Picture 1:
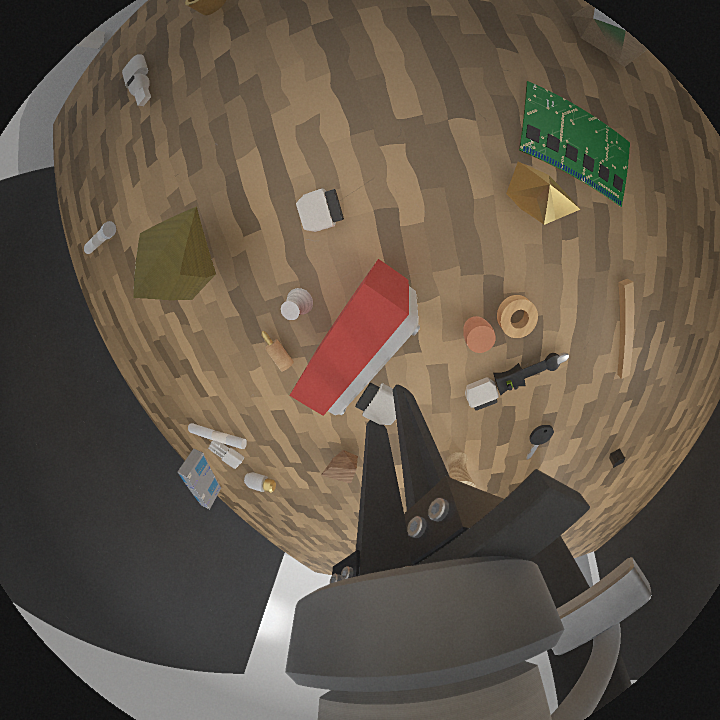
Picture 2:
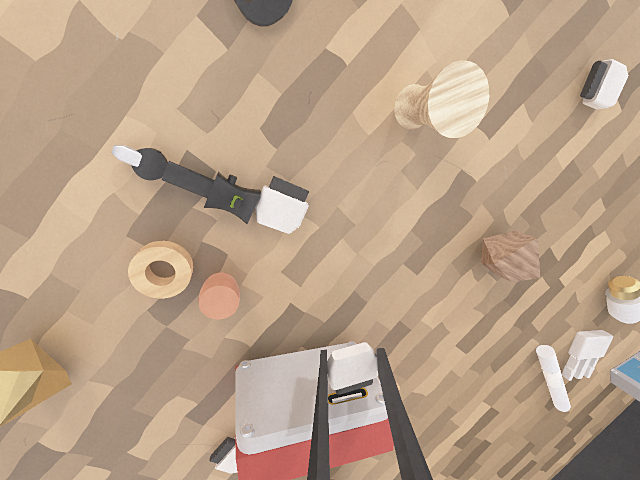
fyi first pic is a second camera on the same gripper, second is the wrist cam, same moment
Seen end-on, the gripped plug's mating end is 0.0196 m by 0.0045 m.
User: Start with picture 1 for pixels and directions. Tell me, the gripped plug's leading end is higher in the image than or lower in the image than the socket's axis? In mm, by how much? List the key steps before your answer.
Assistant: Leading end at [362, 394], socket at [357, 386]
Gap along the axis ≈ 5.3 mm
Pushed straight in, it lands at [354, 390]
Its miss has a component of 5.0 px down in the image
Scale that way ≈ 1.76 px/mm
Offset = 5.0 / 1.76 = 2.8 mm
So: 2.8 mm lower

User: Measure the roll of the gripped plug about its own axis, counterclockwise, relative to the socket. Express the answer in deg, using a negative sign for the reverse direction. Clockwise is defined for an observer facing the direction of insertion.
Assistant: -1

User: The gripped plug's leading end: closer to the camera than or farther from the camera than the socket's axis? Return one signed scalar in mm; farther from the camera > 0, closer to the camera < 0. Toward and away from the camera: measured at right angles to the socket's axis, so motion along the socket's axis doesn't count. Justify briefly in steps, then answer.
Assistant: Picture 1: leading end at [362, 394], socket at [357, 386]
Picture 2: leading end at [354, 386], socket at [347, 395]
Let g be the gap along the axis, d the offset away from picture 1's camera, and s the offset downward in picture 1
s ≈ 2.8 mm
In picture 1 it looks 4.7 mm out along the axis: 0.98 g - 0.22 d = 4.7
In picture 2 it looks 4.5 mm out along the axis: 0.68 g + 0.7 d - 0.2 s = 4.5
Solving: g = 5.3 mm, d = 2.1 mm
So: 2.1

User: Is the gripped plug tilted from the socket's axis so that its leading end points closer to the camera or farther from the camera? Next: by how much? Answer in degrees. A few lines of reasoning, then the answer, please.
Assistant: Leading end at [362, 394]
20 mm back along its center line: [392, 410]
If it were straight, that would be at [390, 411]
The difference has a component of 1.7 px closer to the camera
At about 0.62 px/mm, that's 1.7 / 0.62 = 2.7 mm
Its back end leans asin(2.7 / 20) = 8° that way, so its leading end points farther from the camera
So: 8° farther

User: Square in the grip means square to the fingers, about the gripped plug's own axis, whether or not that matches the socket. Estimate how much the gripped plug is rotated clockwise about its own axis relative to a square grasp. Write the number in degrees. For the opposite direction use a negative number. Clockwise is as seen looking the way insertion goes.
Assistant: -14

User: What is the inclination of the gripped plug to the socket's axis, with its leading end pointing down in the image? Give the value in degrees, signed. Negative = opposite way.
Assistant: 4
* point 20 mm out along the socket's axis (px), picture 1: [386, 403]
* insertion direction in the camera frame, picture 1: [-0.83, -0.53, -0.17]
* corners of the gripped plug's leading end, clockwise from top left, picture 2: [334, 388], [370, 377], [374, 384], [336, 395]
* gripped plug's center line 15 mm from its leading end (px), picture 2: [352, 364]
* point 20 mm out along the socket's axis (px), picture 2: [348, 363]
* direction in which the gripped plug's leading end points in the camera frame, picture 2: [0.11, 0.90, 0.43]
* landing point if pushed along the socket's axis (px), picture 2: [353, 394]
